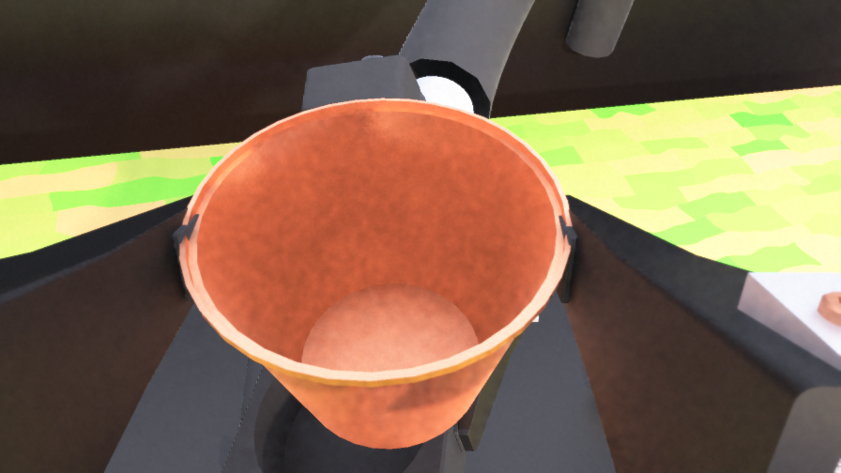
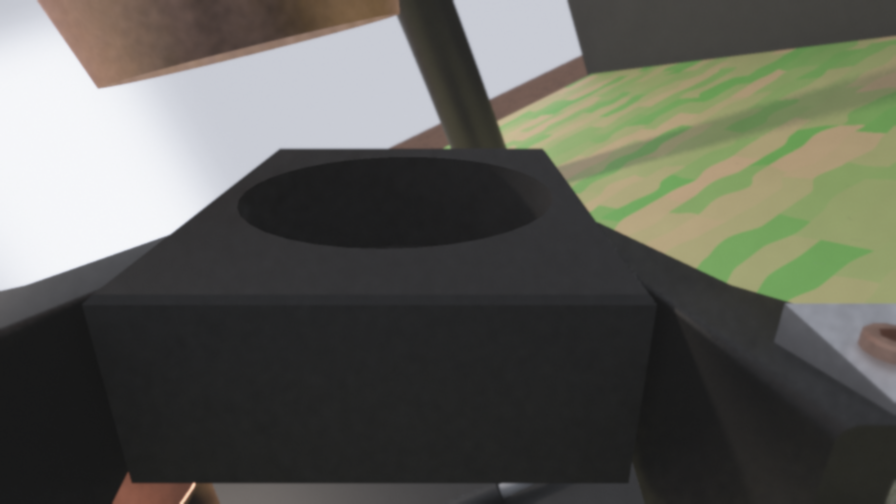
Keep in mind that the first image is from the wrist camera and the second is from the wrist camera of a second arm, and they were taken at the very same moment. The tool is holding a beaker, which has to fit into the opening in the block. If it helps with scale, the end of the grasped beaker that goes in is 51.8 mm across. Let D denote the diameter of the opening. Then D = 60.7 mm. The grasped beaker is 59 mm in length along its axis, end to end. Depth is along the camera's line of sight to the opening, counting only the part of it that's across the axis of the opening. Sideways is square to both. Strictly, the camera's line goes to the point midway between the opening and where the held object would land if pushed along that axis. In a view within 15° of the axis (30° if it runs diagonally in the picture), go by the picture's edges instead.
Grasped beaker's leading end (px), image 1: (391, 356)
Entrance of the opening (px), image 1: (342, 407)
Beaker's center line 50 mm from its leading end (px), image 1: (380, 236)
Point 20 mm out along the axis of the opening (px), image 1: (320, 377)
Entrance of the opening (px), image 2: (398, 191)
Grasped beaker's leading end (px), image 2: (257, 50)
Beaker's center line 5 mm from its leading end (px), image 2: (246, 20)
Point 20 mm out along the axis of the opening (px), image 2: (394, 87)
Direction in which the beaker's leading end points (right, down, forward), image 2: [0.23, 0.90, 0.37]
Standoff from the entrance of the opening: 26.7 mm
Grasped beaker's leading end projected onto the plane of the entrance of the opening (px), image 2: (274, 196)
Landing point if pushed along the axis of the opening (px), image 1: (414, 400)
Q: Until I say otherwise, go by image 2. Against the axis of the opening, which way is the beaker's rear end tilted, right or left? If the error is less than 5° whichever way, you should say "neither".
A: Left
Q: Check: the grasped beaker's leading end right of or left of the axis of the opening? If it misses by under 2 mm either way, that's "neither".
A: Left
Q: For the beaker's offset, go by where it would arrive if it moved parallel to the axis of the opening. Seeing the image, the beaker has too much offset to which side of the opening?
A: The left
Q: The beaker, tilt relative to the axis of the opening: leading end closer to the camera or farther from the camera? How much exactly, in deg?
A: Closer, 2.7°
